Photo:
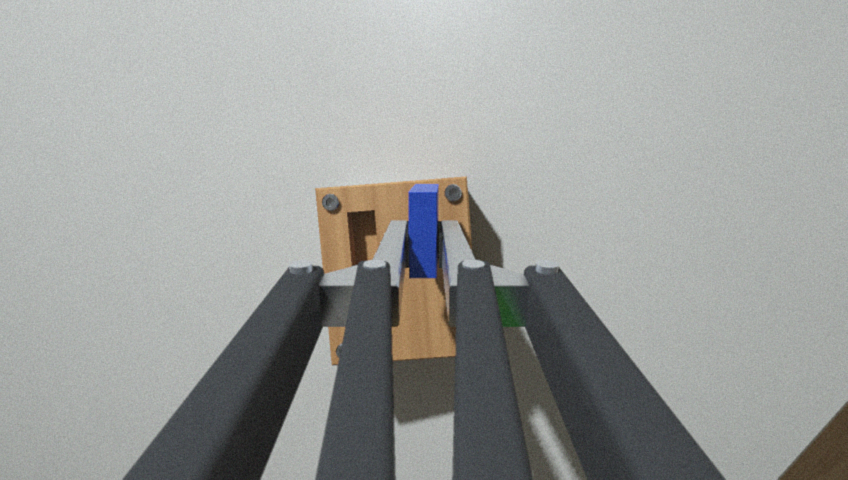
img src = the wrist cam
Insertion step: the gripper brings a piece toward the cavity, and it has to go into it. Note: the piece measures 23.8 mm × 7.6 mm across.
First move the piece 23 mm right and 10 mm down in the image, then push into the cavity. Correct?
No. That move goes the wrong way. Tilt the piece's rear end 7° up in the image, pivoting on its leading end. Roll it 5° counterclockwise, as seen from its rear end. Shift the piece 23 mm left and 10 mm down in the image. Then push it straight in.
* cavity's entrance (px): [363, 247]
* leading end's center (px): [427, 219]
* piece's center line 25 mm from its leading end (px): [423, 233]
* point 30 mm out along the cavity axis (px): [349, 256]

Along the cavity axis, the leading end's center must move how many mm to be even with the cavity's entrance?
Can't tell exactly when looking along the axis: about 0 to 16 mm. A side view would settle it.
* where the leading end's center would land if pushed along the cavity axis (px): [427, 218]
